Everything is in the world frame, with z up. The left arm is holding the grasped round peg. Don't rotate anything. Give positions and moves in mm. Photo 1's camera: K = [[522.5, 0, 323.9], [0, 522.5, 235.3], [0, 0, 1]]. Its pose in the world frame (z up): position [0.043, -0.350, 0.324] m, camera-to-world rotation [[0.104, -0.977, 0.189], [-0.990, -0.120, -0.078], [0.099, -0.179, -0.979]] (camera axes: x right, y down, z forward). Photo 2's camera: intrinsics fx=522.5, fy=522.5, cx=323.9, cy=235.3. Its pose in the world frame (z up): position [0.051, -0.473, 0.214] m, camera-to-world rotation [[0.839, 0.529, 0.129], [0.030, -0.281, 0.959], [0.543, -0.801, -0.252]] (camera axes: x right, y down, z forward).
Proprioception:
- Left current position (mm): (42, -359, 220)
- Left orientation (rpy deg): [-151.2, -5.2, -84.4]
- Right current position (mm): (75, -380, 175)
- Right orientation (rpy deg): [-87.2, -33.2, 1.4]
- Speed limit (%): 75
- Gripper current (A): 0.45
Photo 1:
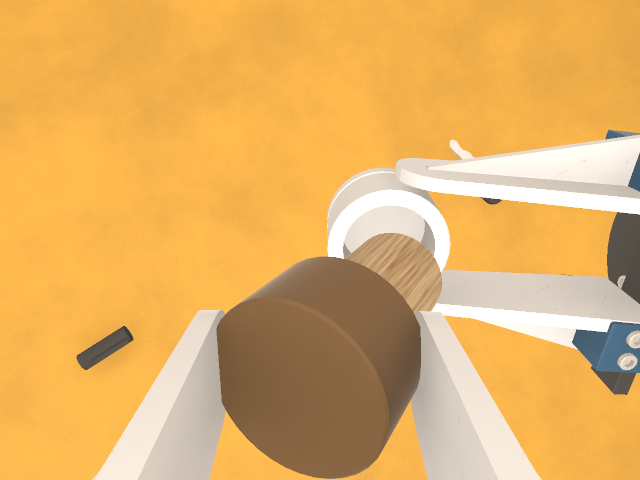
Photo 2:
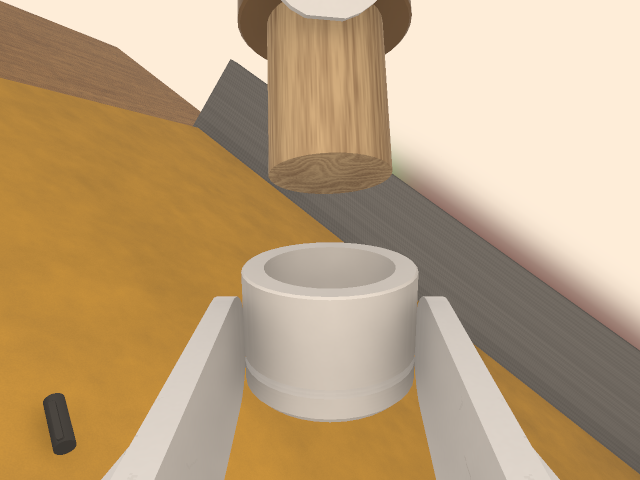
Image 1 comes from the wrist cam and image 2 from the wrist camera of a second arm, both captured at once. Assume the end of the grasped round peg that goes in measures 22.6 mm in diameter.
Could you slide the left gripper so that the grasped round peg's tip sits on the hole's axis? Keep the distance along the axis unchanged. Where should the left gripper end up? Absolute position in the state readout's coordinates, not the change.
(42, -359, 220)
